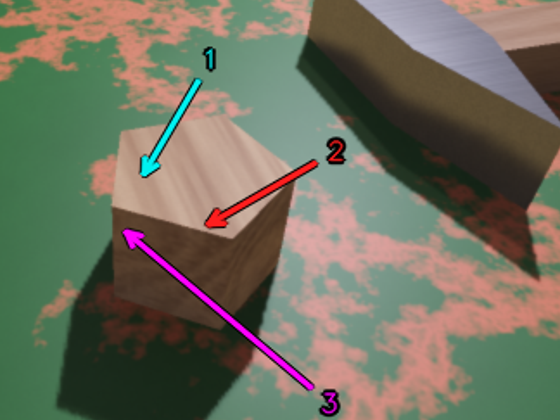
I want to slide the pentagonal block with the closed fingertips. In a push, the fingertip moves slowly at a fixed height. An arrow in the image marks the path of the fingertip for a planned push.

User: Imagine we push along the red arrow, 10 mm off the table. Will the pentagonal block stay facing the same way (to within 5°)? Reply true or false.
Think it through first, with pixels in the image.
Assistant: The push goes from [314, 163] to [208, 224].
In the image, it goes mostly left.
The center of mass is at [192, 216]. Projected to the push's height, it's at [191, 233].
The push's line passes through the center of mass.
Pushing left, through the center of mass, slides it with almost no turn.
Answer: true
